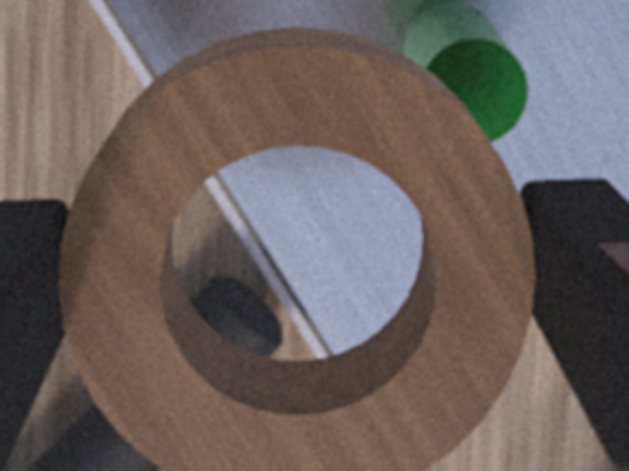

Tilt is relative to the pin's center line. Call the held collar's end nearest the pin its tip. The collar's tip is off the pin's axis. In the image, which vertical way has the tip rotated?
Down

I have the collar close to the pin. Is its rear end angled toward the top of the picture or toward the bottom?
Top

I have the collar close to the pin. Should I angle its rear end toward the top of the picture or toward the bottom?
Bottom

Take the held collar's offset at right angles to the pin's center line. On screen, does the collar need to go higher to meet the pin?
Yes

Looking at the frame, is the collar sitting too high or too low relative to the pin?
Too low

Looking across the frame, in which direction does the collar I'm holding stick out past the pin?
To the left.

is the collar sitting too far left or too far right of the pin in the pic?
too far left
